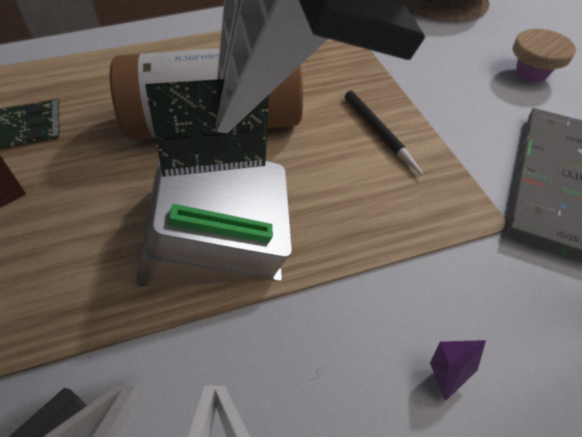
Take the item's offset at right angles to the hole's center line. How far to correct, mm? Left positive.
-12.2 mm
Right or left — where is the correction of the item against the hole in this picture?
Right
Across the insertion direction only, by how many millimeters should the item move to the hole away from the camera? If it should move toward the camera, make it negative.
+2.8 mm
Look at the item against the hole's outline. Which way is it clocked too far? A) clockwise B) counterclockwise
B
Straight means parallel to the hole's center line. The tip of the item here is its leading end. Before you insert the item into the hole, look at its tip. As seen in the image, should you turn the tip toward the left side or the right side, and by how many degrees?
The left side, 17.5 degrees
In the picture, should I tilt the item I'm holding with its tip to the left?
Yes
